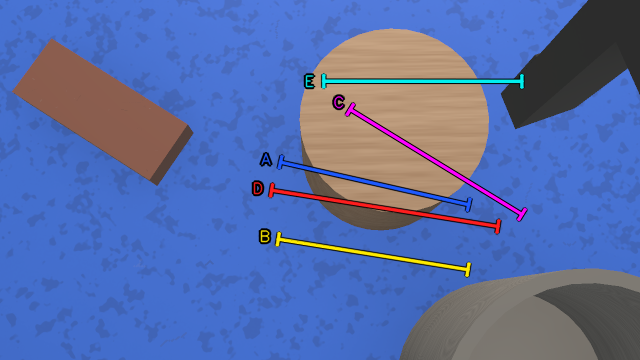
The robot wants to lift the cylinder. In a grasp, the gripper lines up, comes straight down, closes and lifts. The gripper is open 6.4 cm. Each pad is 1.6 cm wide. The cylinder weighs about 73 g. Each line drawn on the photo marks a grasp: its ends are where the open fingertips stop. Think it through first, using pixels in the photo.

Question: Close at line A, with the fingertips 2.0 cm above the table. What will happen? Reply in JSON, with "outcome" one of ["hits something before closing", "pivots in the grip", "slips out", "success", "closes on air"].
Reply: Open fingertips: (280, 162) and (468, 204)
Way in: clear.
The fingers overlap it by 3.0 cm from their tips.
Width at the pads: 5.3 cm
Once gripped, the pads press on it about 15° from head-on.
Weight: about 73 g
Center of mass: (385, 137), 1.5 cm horizontally from the middle of where it's gripped
The pads can hold that.
Answer: {"outcome": "success"}
